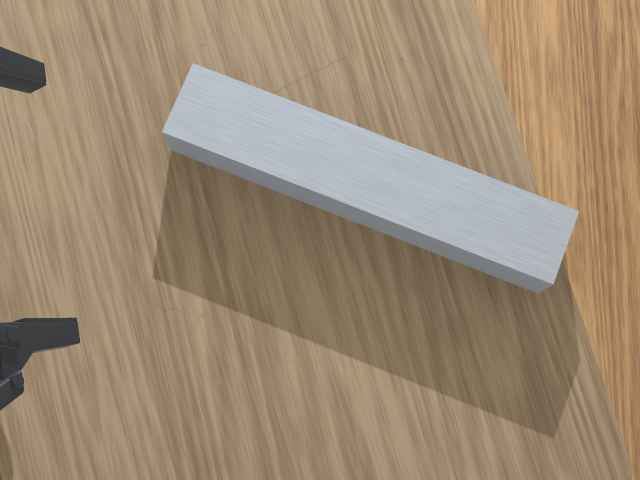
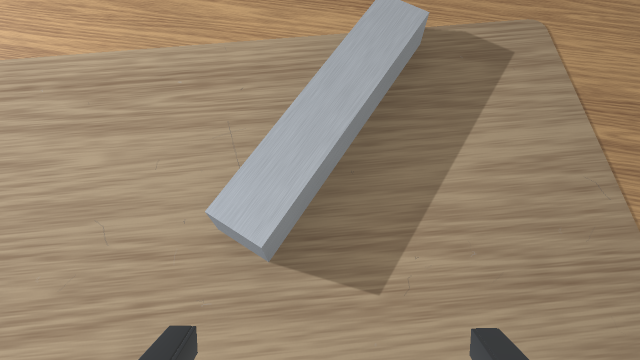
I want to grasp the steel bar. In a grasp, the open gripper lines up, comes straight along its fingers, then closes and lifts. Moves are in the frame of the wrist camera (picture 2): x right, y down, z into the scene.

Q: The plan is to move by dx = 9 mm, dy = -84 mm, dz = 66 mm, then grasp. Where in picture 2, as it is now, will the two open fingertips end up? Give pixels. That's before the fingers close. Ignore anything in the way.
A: [257, 113] and [438, 113]

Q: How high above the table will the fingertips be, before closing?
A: 35 mm

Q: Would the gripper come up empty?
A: Yes.
